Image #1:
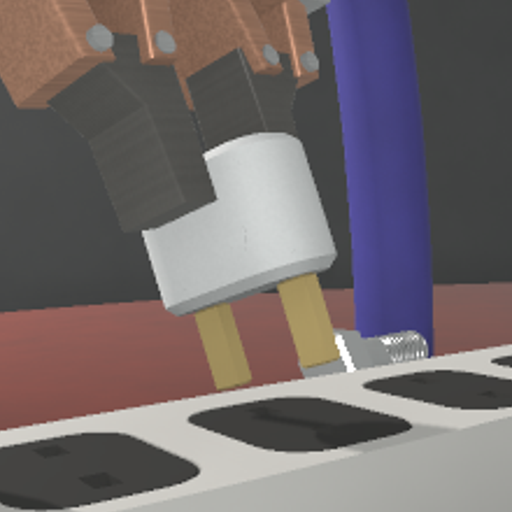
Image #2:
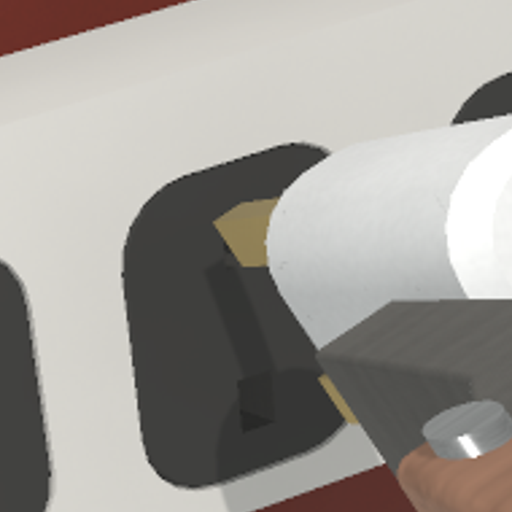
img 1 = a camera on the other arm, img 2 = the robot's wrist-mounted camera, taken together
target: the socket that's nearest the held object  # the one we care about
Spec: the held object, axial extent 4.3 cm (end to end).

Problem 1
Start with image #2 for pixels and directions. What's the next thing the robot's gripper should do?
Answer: Tilt the held object's back end 9 degrees down in the image and 14 degrees away from the camera, pivoting on its leading end. Twist it 18 degrees clockwise, as seen from its back end. Shift the held object 2.1 mm down in the image and 3.4 mm away from the camera. Then guide it straight in.
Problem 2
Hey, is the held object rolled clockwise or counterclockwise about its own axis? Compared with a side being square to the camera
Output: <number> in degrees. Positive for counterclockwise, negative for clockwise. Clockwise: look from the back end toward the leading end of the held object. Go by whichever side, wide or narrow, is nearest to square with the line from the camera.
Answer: 34
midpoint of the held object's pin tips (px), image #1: (276, 375)
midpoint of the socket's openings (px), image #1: (297, 420)
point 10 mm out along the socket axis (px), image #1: (295, 369)
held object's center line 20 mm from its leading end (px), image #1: (246, 275)
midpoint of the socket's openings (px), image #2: (248, 320)
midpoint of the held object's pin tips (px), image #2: (291, 313)
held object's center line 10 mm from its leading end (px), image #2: (355, 313)
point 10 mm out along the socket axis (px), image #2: (319, 339)
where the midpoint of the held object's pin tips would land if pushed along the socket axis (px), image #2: (233, 299)
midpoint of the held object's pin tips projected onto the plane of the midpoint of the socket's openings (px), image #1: (278, 419)
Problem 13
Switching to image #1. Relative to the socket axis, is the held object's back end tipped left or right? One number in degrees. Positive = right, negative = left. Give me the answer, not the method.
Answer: -15
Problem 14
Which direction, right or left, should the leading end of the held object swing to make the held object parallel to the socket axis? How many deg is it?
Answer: 15 degrees left
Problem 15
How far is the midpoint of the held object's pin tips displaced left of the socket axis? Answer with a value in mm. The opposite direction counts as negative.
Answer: 3.6
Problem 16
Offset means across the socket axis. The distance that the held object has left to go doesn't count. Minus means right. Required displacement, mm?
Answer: -3.6 mm
